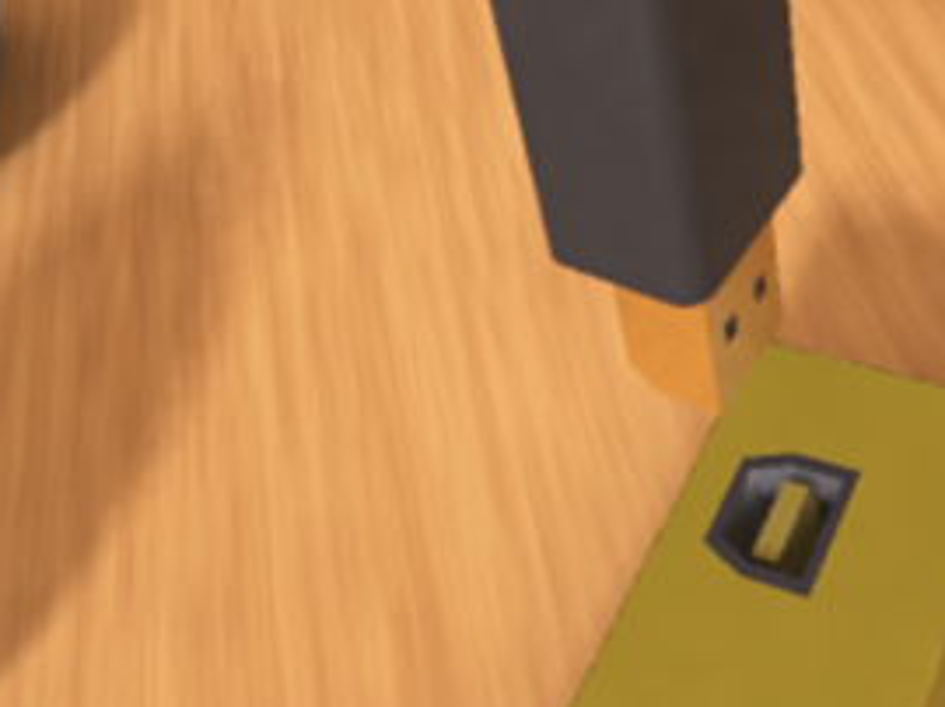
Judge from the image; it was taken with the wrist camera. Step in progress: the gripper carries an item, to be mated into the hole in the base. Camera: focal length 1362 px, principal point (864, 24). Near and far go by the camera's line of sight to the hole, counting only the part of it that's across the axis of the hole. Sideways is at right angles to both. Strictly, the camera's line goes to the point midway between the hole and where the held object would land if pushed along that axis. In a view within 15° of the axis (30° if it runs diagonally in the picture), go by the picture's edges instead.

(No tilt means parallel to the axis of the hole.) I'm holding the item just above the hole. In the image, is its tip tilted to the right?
No
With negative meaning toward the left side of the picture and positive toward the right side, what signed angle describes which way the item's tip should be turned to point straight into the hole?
+10°
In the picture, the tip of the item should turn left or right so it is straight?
right
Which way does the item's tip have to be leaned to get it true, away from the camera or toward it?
Away
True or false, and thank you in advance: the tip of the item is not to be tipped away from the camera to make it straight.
False
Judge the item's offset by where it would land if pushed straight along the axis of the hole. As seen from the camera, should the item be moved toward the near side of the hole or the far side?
far
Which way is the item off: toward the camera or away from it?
Toward the camera, 3.6 mm.
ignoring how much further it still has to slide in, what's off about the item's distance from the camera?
it's too close
